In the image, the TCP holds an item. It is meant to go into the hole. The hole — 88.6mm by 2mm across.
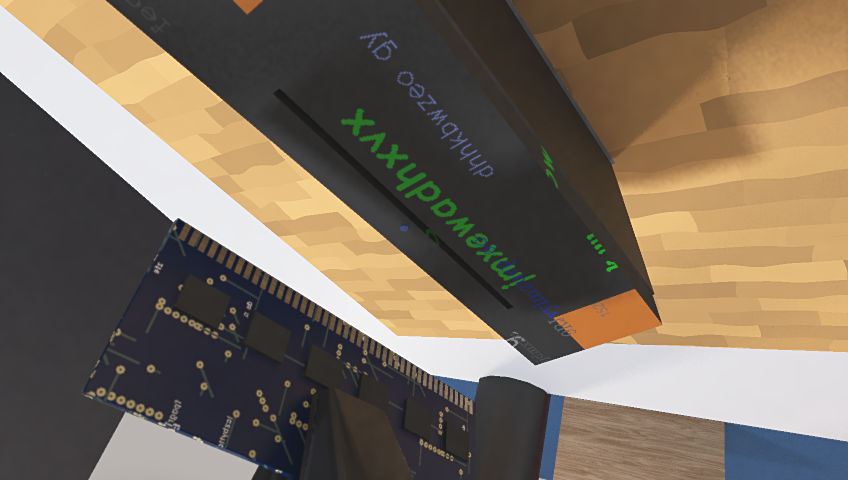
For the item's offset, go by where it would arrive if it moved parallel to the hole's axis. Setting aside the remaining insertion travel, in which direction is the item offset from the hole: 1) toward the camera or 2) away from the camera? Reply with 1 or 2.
2

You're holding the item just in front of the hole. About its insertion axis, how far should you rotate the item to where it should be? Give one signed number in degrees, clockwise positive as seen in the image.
+5°

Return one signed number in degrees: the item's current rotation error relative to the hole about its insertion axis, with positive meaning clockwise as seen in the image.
-5

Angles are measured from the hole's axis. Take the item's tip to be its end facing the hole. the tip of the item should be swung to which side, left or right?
left

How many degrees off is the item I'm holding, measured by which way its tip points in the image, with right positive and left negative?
3°

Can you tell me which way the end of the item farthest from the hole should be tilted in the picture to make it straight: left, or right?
Right

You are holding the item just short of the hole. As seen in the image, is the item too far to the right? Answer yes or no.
No
